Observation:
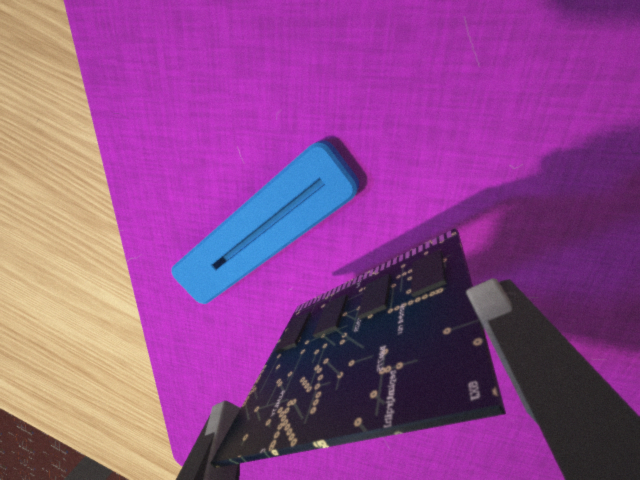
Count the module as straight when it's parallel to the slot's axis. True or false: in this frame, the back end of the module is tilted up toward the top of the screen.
False
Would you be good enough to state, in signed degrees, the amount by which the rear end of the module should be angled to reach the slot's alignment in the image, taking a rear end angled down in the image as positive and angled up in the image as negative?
-2°
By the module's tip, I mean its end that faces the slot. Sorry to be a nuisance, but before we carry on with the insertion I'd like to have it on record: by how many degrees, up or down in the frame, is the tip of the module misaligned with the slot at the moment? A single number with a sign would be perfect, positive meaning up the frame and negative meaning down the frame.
+2°
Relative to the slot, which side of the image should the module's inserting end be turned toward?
Left
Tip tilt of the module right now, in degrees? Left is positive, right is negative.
-3°
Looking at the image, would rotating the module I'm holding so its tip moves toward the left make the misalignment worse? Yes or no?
No
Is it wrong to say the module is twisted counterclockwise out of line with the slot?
Yes
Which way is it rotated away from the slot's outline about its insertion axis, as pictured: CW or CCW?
CW
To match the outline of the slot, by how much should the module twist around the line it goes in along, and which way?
Anticlockwise, 2°.
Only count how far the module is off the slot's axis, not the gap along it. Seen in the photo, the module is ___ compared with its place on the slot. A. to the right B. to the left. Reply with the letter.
A
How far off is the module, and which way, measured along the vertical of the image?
5.8 mm toward the bottom
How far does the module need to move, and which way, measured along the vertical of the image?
5.8 mm toward the top
